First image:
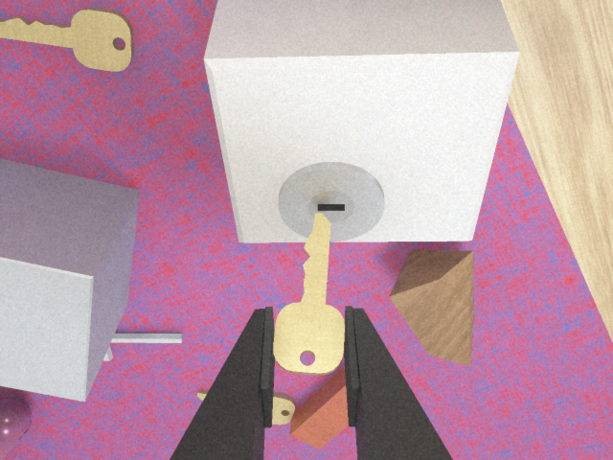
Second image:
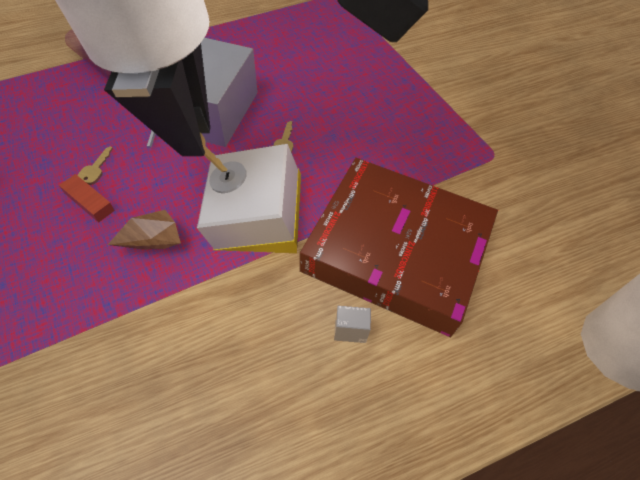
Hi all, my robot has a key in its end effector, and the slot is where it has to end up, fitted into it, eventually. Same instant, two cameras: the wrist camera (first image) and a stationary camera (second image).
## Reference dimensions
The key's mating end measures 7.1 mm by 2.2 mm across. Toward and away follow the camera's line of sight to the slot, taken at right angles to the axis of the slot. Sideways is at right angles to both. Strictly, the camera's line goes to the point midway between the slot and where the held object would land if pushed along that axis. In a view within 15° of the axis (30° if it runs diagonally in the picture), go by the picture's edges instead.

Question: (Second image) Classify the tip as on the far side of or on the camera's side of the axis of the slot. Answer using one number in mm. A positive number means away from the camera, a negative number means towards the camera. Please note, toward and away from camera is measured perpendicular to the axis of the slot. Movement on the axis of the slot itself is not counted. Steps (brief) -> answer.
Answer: The second image: tip at x=226, y=170, slot at x=227, y=176
The first image: tip at x=318, y=214, slot at x=331, y=207
Let g be the gap along the axis, d the offset away from the second image's camera, and s the offset to the right in the second image
s ≈ 1.4 mm
In the second image it looks 4.0 mm out along the axis: 0.74 g + 0.67 d = 4.0
In the first image it looks -3.5 mm across the axis (right is positive): -0.86 d - 0.51 s = -3.5
Solving: g = 2.5 mm, d = 3.2 mm
=> 3.2
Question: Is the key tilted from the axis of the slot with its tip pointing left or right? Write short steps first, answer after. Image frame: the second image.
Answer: Tip at x=226, y=170
20 mm back along its center line: x=208, y=153
If it were straight, that would be at x=215, y=153
The difference has a component of 6.2 px left
At about 1.33 px/mm, that's 6.2 / 1.33 = 4.7 mm
Its rear end leans asin(4.7 / 20) = 14° that way, so its tip points right
=> Right
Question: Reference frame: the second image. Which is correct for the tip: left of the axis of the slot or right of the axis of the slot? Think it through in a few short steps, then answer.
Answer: Tip at x=226, y=170, slot at x=227, y=176
Gap along the axis ≈ 2.4 mm
Pushed straight in, it lands at x=227, y=172
Its miss has a component of 1.8 px right
Scale that way ≈ 1.27 px/mm
Offset = 1.8 / 1.27 = 1.4 mm
=> Right
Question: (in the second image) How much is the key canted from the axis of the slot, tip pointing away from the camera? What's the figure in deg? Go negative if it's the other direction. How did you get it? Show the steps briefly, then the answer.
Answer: Tip at x=226, y=170
20 mm back along its center line: x=208, y=153
If it were straight, that would be at x=215, y=153
The difference has a component of 3.7 px away from the camera
At about 0.87 px/mm, that's 3.7 / 0.87 = 4.3 mm
Its rear end leans asin(4.3 / 20) = 12° that way, so its tip points towards the camera
=> -12
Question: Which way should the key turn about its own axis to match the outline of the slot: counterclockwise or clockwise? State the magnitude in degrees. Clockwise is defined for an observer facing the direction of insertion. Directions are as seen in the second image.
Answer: Counterclockwise, 2°
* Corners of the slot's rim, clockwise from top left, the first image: x=317, y=204, x=345, y=203, x=344, y=210, x=317, y=211
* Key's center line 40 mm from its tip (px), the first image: x=308, y=355
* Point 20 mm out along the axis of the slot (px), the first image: x=331, y=262
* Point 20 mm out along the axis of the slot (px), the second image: x=216, y=158
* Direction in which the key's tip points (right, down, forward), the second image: [0.52, 0.53, 0.67]
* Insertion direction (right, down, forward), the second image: [0.23, 0.53, 0.82]
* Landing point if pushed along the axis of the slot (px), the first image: x=319, y=208
